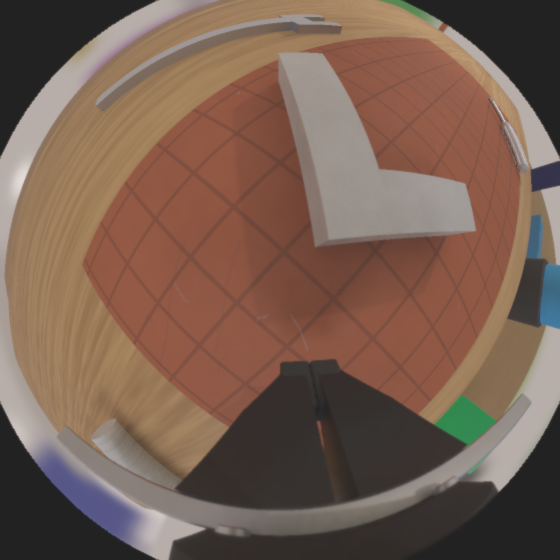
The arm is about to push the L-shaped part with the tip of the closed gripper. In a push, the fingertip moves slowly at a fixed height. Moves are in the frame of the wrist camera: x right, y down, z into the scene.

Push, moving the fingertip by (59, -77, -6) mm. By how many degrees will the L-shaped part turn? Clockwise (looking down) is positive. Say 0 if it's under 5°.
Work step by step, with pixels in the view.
The push goes from (308, 369) to (432, 185).
In the view, it goes mostly up.
The center of mass is at (360, 150). Projected to the push's height, it's at (362, 146).
The push's line passes right of the center of mass.
Pushing up, right of the center of mass, turns it counterclockwise.
Answer: -24
